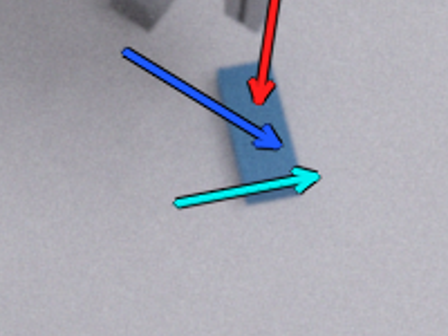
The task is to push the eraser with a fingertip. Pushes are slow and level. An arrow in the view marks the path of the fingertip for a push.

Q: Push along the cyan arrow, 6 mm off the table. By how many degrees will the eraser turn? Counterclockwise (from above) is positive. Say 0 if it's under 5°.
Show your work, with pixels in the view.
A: The push goes from (178, 203) to (314, 176).
In the view, it goes mostly right.
The center of mass is at (258, 131).
The push's line passes below the center of mass.
Pushing right, below the center of mass, turns it counterclockwise.
Answer: 51
